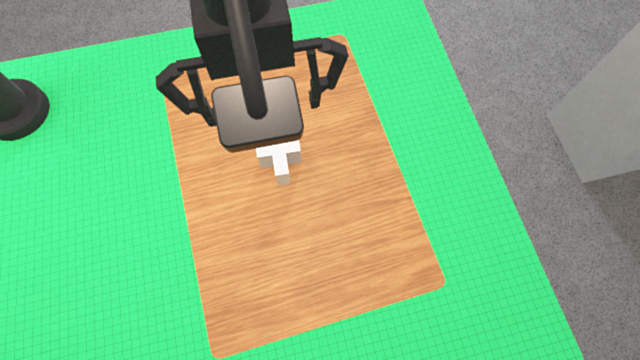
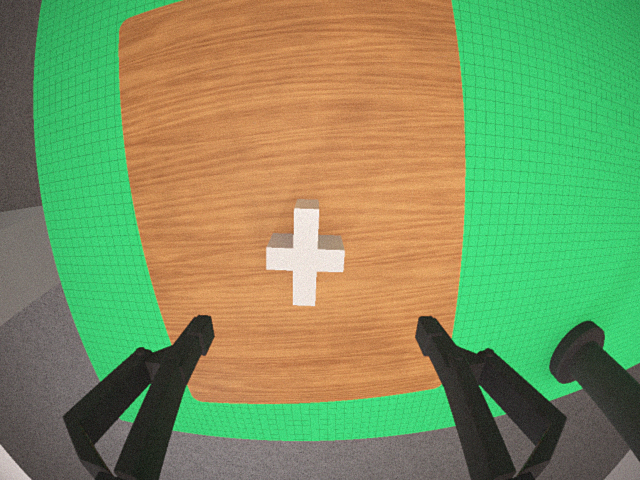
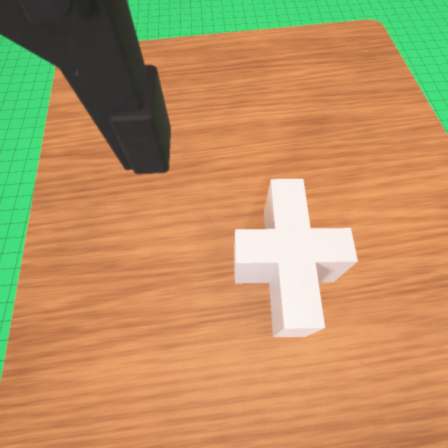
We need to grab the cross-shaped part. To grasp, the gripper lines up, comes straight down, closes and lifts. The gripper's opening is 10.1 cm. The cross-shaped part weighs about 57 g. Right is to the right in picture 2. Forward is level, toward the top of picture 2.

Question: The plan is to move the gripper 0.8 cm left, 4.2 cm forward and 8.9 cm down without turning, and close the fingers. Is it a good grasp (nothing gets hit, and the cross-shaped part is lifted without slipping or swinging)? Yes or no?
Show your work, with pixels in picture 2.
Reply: Open fingertips: (232, 206) and (375, 206)
Their height above the table: 2.3 cm
Way in: clear.
The fingers overlap it by 1.2 cm from their tips.
Width at the pads: 1.5 cm
Once gripped, the pads press on it head-on.
Weight: about 57 g
Center of mass: (305, 251), 3.5 cm horizontally from the middle of where it's gripped
The pads can hold that.
Answer: Yes

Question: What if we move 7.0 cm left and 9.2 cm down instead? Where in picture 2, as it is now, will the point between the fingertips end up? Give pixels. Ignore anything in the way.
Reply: (224, 259)

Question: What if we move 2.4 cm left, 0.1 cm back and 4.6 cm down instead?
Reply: (276, 288)
